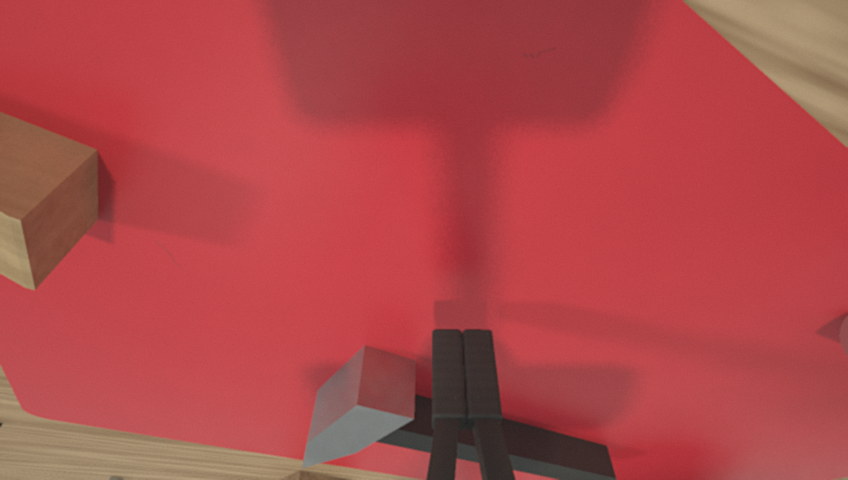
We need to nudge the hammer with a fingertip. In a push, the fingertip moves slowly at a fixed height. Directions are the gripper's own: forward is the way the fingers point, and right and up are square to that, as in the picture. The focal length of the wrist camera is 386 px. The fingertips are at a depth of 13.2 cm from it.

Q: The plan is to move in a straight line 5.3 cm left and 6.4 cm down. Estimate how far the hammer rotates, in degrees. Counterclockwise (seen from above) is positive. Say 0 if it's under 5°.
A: 24

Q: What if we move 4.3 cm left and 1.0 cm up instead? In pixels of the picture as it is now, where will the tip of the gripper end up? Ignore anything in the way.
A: (331, 320)
